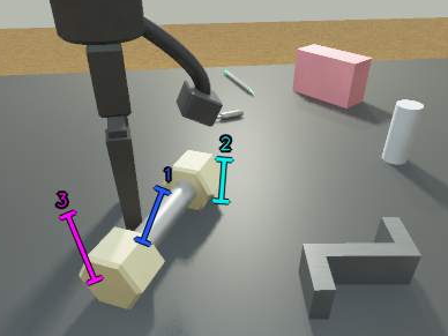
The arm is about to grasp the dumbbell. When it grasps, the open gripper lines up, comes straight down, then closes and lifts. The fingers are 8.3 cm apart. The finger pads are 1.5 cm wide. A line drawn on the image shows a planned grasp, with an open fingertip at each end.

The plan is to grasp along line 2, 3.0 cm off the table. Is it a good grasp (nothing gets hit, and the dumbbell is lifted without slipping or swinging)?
No
